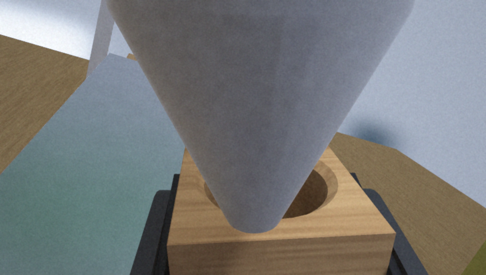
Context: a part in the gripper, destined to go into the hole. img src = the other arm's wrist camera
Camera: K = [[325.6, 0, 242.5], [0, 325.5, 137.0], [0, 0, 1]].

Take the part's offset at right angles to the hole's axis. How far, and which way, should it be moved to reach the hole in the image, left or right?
2 mm right
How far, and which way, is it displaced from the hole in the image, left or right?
2 mm left
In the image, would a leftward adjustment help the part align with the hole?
No
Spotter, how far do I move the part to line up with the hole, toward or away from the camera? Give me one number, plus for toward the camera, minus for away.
-31 mm
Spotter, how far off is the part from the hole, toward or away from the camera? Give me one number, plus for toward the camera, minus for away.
+31 mm
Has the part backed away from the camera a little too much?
No
